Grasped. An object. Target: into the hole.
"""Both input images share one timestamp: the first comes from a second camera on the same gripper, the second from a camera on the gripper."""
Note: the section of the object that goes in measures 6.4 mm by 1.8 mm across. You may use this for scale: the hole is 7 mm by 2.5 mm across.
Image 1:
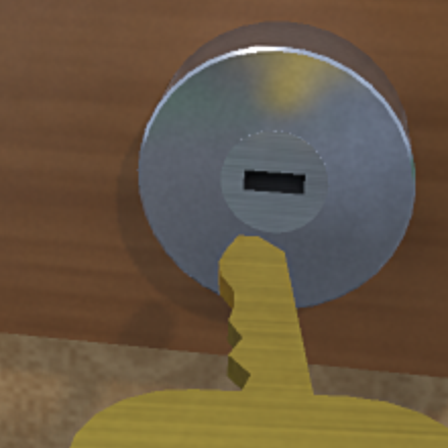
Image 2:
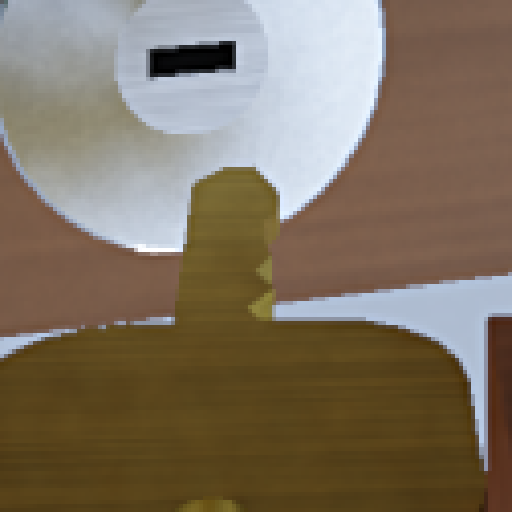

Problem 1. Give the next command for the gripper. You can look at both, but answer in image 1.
Tilt the object's rear end 9° left, pivoting on its tip. Shift the object 1.5 mm right and 1.8 mm farther from the camera. Then guide it straight in.
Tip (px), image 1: (247, 244)
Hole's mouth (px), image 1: (274, 182)
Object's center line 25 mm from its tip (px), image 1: (268, 398)
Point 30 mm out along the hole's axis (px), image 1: (252, 311)
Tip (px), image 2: (239, 178)
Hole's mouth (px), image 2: (192, 59)
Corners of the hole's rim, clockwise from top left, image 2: (148, 48), (235, 39), (236, 69), (149, 78)
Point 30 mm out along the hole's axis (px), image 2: (235, 200)
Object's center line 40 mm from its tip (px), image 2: (215, 458)
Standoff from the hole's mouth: 21.1 mm
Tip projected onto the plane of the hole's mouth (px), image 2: (208, 81)
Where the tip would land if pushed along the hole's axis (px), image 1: (263, 164)
